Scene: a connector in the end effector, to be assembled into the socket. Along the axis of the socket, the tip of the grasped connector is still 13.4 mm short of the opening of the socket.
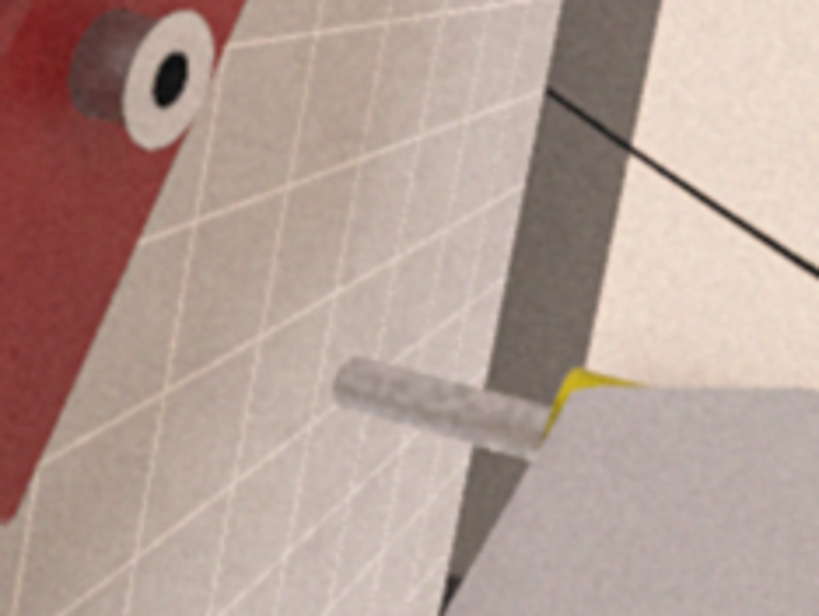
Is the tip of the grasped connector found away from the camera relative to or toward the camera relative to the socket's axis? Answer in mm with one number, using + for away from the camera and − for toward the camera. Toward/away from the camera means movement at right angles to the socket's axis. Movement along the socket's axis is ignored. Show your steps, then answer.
Tip at (342, 379), socket at (170, 79)
Gap along the axis ≈ 13.4 mm
Pushed straight in, it lands at (189, 333)
Its miss has a component of 108.5 px away from the camera
Scale that way ≈ 6.88 px/mm
Offset = 108.5 / 6.88 = 15.8 mm
Final answer: 15.8
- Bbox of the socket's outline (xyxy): [150, 49, 189, 109]
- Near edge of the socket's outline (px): (154, 72)
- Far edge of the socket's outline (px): (185, 86)
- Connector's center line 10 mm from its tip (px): (461, 411)
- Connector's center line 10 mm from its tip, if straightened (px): (461, 415)
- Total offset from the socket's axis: 23.4 mm
